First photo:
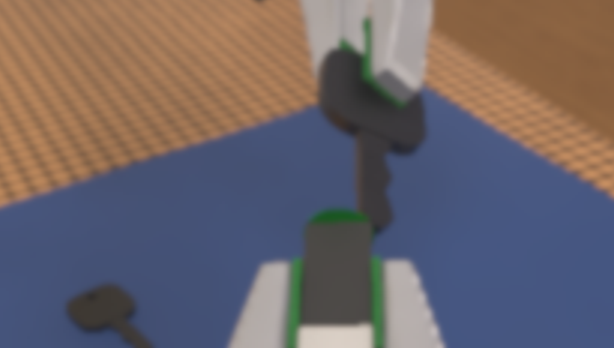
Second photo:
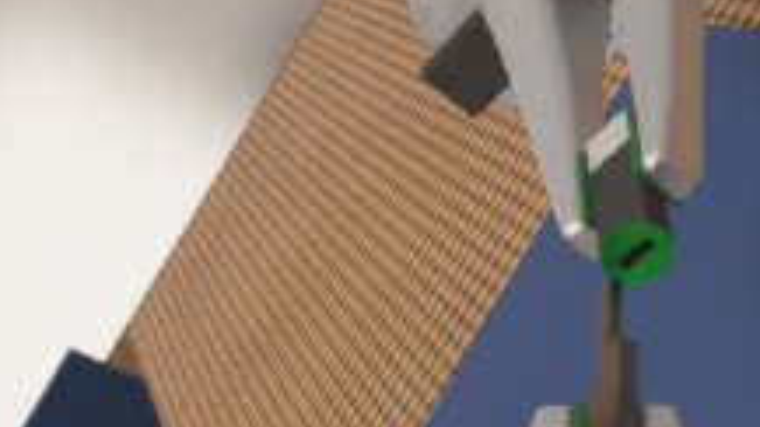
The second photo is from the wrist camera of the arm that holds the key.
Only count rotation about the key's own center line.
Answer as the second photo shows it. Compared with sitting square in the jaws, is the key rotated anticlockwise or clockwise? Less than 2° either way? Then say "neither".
clockwise

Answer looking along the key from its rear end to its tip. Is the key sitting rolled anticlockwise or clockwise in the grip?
clockwise

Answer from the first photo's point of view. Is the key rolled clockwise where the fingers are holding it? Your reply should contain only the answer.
no

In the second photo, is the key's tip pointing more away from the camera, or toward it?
away
